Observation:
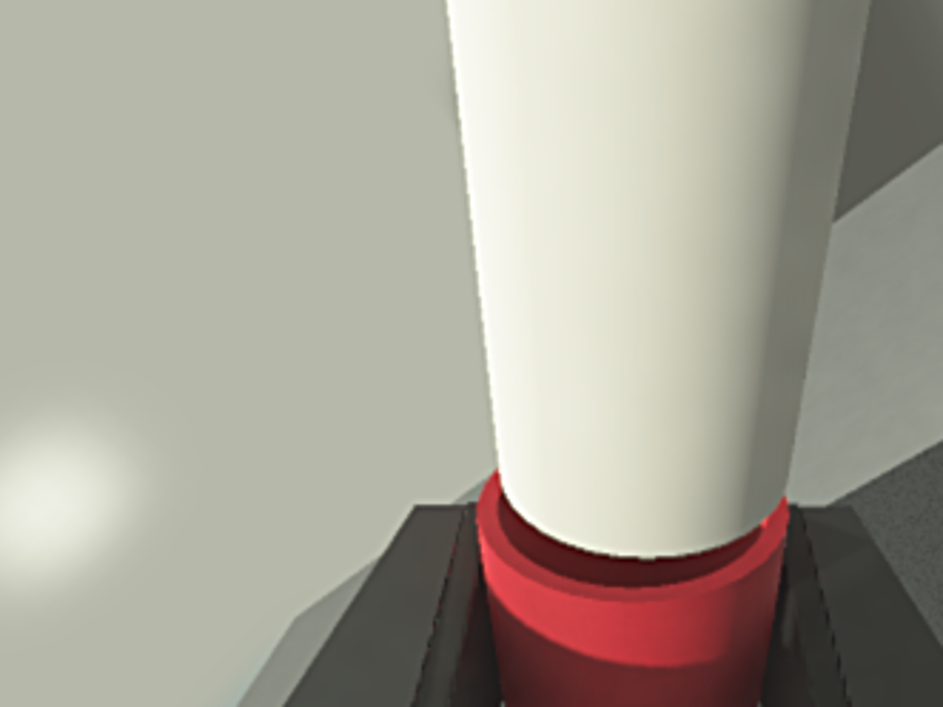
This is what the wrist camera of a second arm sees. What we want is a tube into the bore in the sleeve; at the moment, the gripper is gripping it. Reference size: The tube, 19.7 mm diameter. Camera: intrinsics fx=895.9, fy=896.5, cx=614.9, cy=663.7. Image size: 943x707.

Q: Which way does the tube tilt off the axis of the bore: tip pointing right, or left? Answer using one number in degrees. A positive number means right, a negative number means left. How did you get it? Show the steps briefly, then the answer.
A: Tip at (644, 463)
20 mm back along its center line: (653, 142)
If it were straight, that would be at (649, 136)
The difference has a component of 3.7 px right
At about 18.93 px/mm, that's 3.7 / 18.93 = 0.2 mm
Its back end leans asin(0.2 / 20) = 1° that way, so its tip points left
=> -1
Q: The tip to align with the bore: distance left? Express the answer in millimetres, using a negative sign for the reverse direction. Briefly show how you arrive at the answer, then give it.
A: Tip at (644, 463), bore at (632, 501)
Gap along the axis ≈ 5.2 mm
Pushed straight in, it lands at (643, 525)
Its miss has a component of 10.9 px right
Scale that way ≈ 13.47 px/mm
Offset = 10.9 / 13.47 = 0.8 mm
=> 0.8
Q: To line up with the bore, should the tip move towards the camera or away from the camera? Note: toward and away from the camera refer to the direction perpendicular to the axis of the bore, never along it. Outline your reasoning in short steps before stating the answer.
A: Tip at (644, 463), bore at (632, 501)
Gap along the axis ≈ 5.2 mm
Pushed straight in, it lands at (643, 525)
Its miss has a component of 23.9 px towards the camera
Scale that way ≈ 7.88 px/mm
Offset = 23.9 / 7.88 = 3.0 mm
=> Away
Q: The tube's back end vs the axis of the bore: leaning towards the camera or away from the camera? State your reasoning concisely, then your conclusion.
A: If it were straight, the tube would be seen about 58° from end-on
It's seen about 55° from end-on
Its back end leans 58 - 55 = 3° towards the camera, so its tip points away from the camera
=> Towards
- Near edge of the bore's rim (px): (630, 588)
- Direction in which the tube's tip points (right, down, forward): [0.00, 0.68, 0.74]
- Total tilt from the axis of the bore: 3 deg
